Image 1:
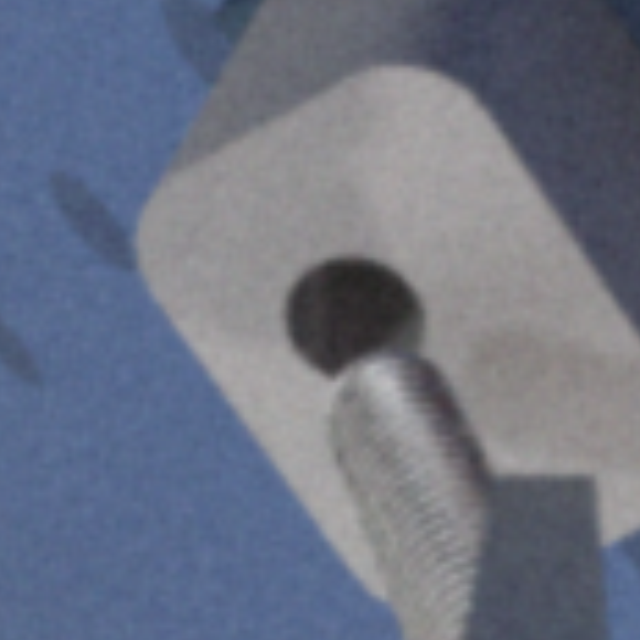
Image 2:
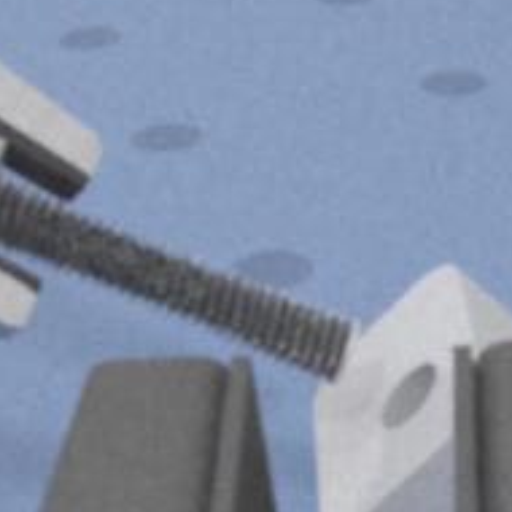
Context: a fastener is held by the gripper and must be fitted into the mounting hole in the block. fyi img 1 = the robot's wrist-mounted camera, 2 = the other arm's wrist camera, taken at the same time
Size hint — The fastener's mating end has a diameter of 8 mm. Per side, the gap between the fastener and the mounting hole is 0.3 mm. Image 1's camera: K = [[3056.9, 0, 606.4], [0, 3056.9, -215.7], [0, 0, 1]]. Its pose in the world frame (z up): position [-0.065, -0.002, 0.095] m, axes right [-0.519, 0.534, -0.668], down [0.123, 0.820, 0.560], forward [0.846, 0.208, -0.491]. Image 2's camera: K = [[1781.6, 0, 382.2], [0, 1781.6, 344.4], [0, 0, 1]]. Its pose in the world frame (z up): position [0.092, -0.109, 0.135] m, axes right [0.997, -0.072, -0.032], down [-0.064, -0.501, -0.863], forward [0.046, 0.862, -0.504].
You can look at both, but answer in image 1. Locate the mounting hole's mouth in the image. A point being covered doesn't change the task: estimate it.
(355, 321)

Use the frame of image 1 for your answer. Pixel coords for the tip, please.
(388, 409)

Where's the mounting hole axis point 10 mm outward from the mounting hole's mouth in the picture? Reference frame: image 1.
(322, 404)

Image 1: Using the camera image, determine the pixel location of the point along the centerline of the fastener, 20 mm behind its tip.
(461, 575)

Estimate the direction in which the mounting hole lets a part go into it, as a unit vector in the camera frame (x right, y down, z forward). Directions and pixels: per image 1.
[0.11, -0.31, 0.94]

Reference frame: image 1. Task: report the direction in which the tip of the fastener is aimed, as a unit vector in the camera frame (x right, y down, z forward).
[-0.26, -0.24, 0.94]

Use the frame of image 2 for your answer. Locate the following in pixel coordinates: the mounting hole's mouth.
(408, 395)

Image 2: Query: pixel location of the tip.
(347, 354)

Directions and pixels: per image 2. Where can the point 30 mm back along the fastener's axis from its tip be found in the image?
(88, 248)

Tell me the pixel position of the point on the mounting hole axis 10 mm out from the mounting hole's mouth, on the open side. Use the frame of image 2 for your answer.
(341, 343)

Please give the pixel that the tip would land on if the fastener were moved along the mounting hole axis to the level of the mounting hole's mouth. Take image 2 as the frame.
(394, 391)

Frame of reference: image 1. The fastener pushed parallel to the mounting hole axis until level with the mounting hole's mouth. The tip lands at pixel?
(409, 349)

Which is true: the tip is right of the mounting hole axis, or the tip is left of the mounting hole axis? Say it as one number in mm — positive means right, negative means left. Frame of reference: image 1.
3.6

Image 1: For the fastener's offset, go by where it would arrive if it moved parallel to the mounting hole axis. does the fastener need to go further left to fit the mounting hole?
yes

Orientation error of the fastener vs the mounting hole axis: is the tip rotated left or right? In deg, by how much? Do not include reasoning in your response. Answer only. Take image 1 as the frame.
left, 19°

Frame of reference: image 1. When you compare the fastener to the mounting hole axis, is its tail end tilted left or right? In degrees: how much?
right, 19°

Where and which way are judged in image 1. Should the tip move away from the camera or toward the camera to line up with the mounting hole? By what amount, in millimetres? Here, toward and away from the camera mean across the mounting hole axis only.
toward, 0.5 mm

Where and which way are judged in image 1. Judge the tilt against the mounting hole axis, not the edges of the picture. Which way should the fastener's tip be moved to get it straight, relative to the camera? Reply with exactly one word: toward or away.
toward

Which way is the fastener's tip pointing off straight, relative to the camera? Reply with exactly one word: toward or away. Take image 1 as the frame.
away

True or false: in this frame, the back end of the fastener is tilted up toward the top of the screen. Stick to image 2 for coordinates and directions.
False
